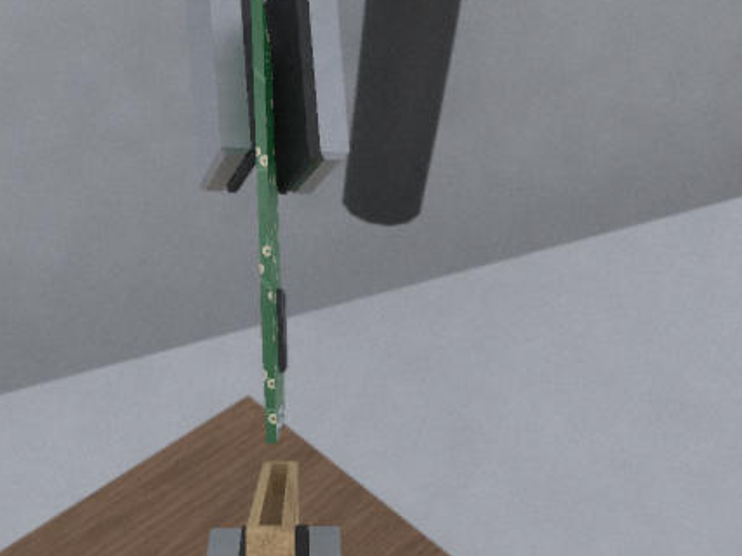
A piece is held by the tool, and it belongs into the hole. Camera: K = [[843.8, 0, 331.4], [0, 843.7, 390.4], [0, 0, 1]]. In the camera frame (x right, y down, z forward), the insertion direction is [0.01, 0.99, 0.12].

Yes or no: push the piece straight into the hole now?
No. Swing the piece's rear end 3.1° to the near side, pivoting on its tip. Shift the piece 8.5 mm to the near side. Then guide it straight in.
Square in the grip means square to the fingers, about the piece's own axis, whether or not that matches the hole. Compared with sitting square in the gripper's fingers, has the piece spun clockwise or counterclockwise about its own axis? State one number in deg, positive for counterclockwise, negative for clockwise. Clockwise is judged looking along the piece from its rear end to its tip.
-17.7
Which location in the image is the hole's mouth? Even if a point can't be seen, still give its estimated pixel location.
(275, 489)
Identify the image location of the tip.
(276, 428)
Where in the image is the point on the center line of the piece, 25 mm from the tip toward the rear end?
(272, 284)
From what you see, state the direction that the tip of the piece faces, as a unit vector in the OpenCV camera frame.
[0.03, 1.00, 0.07]
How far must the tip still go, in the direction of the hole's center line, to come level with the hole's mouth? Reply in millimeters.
8.8 mm
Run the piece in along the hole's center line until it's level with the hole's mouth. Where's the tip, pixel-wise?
(277, 478)
